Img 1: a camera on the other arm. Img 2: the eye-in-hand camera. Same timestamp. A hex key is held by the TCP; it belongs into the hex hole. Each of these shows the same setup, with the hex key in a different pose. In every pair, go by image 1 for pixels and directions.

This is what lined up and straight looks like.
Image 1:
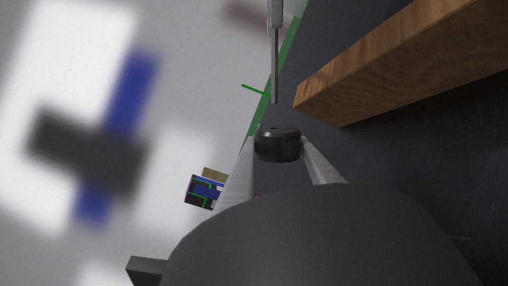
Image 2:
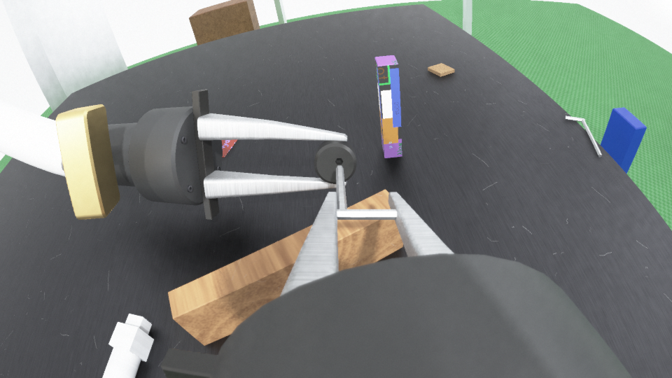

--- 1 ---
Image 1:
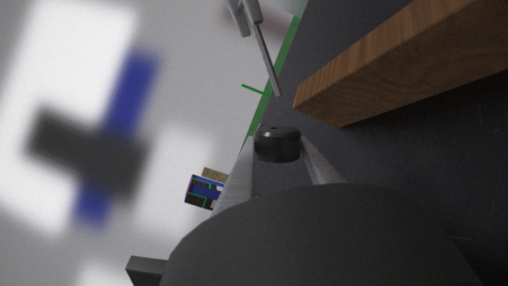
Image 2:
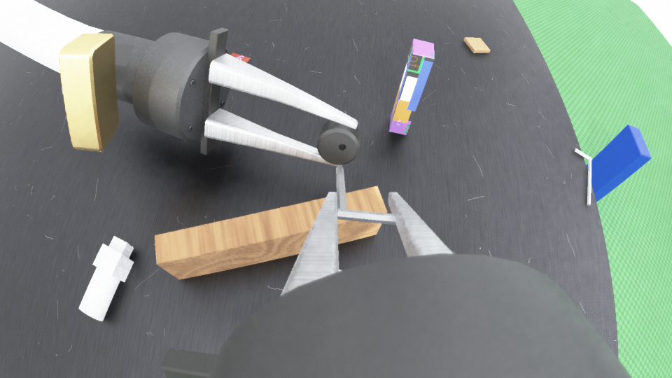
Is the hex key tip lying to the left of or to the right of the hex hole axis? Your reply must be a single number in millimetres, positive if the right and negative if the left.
2.8
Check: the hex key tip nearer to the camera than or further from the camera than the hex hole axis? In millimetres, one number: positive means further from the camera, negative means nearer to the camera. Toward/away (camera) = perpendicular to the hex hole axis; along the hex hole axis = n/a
1.2

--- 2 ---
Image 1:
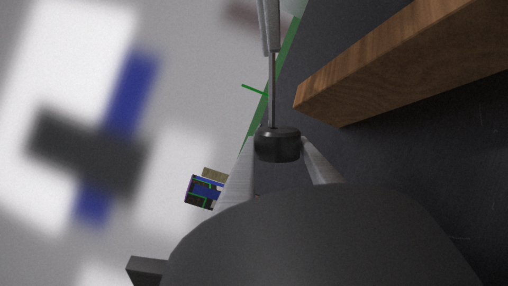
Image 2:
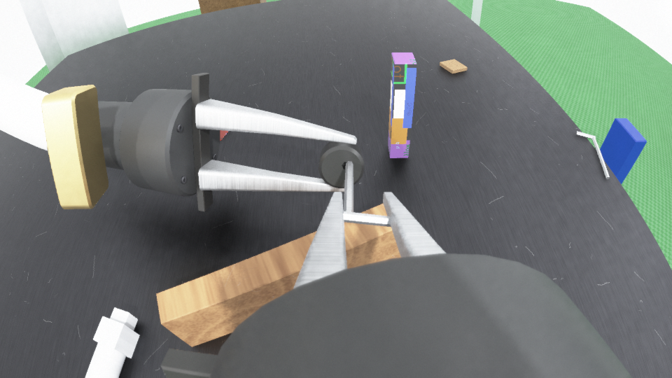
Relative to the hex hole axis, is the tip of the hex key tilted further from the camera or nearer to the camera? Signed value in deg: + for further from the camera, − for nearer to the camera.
3
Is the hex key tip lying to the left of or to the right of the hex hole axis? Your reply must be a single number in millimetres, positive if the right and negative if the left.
-1.4
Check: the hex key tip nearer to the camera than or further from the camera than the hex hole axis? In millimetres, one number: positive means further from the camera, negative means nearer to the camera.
1.7

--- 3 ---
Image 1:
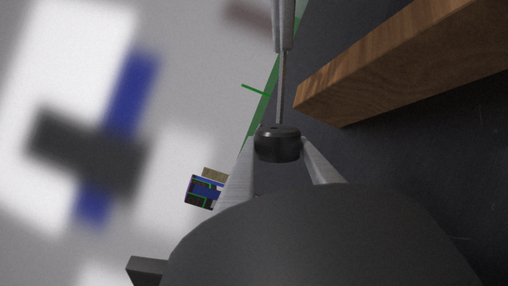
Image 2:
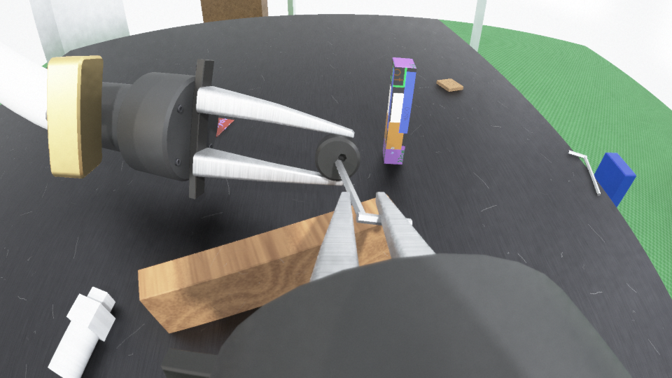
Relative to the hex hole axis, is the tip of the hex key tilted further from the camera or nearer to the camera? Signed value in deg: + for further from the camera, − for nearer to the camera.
-9
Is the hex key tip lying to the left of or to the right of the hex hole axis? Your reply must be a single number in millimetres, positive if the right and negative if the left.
2.8
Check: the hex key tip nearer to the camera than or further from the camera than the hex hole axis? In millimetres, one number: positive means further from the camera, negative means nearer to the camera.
-1.7

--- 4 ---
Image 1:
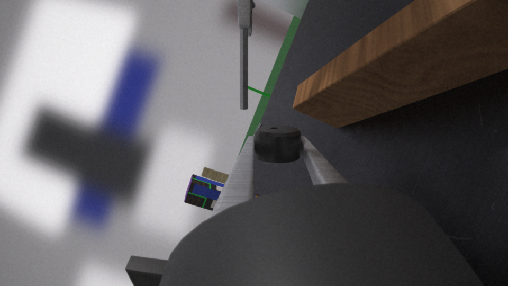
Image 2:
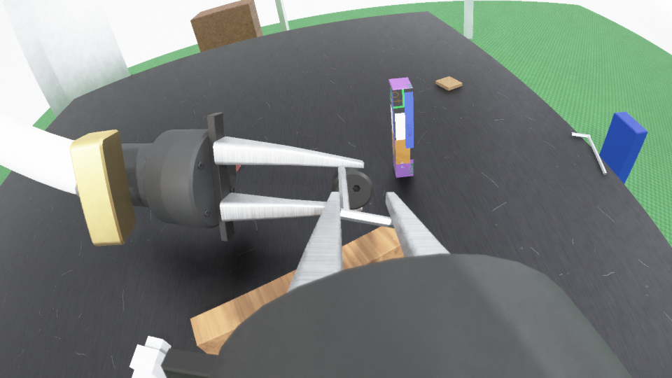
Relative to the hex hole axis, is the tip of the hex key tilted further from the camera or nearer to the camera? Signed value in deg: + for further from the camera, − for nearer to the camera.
0
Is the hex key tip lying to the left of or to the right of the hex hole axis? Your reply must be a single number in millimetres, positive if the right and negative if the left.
-16.7
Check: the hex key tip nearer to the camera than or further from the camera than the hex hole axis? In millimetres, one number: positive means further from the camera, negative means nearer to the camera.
-10.2

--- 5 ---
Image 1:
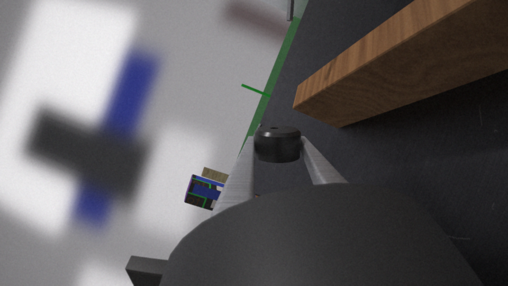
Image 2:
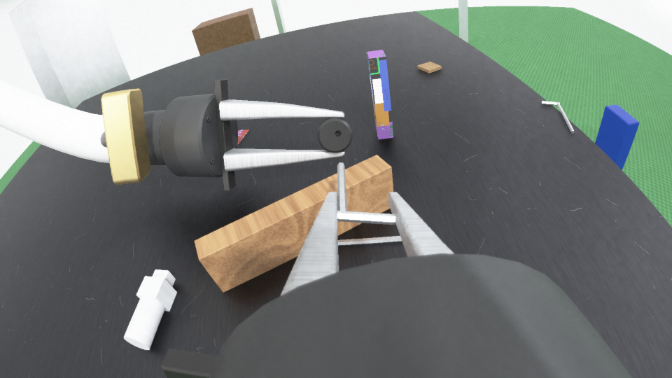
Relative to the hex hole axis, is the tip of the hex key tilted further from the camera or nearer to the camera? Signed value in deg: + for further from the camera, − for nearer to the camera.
0
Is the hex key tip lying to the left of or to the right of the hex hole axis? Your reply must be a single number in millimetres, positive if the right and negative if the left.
8.4
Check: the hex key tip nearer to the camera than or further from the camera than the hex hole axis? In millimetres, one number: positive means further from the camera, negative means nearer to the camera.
1.7
